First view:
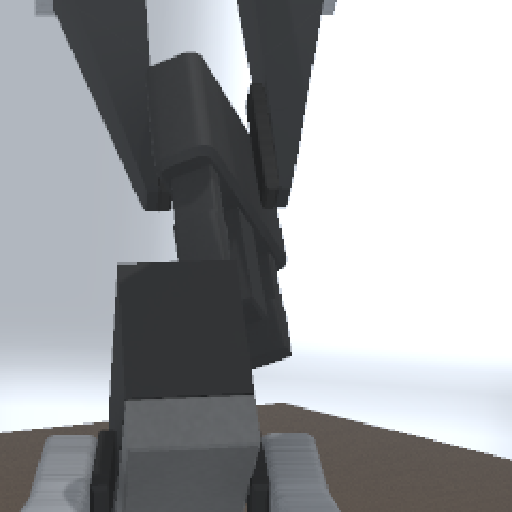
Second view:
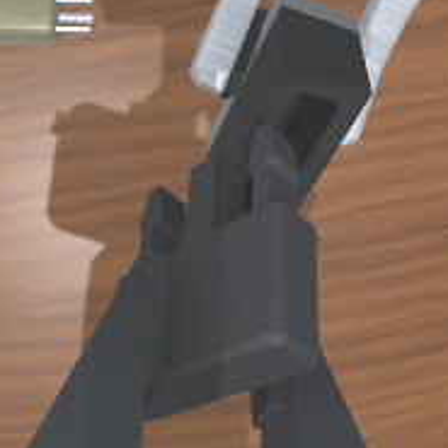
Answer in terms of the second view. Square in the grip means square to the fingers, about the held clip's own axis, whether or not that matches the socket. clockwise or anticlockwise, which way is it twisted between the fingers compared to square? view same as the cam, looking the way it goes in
clockwise
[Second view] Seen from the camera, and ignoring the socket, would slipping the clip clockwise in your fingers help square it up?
No
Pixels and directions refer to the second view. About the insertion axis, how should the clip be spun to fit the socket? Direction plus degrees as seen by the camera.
CCW 28.2°
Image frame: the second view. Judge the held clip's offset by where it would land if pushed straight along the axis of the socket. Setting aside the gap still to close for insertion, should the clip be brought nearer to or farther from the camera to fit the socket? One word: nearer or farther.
farther
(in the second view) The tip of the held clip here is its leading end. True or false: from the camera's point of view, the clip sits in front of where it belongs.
True
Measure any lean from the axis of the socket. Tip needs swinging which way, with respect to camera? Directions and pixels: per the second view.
Away from the camera.
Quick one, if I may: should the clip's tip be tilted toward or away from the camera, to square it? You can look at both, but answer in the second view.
Away
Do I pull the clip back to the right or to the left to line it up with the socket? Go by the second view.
right
